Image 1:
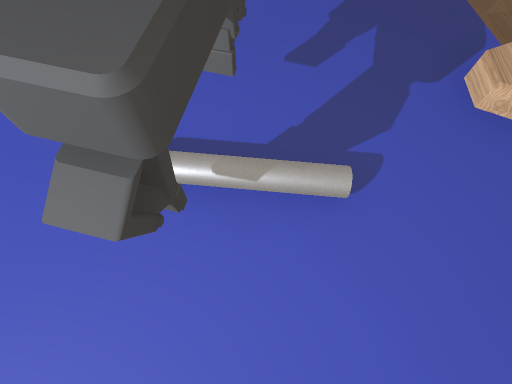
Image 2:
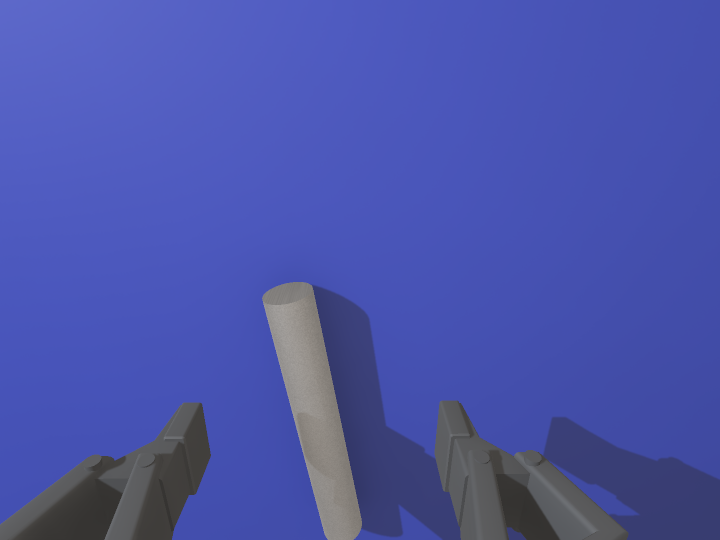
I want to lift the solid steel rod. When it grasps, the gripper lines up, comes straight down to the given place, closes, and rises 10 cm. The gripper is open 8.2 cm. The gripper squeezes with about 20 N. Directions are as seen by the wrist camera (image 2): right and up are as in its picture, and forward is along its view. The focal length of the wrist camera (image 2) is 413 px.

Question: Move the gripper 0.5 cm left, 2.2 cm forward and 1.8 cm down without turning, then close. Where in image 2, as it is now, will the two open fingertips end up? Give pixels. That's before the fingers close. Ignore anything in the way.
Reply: (215, 453) and (415, 451)

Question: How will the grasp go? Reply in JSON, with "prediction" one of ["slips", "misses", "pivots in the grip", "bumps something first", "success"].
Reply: {"prediction": "misses"}
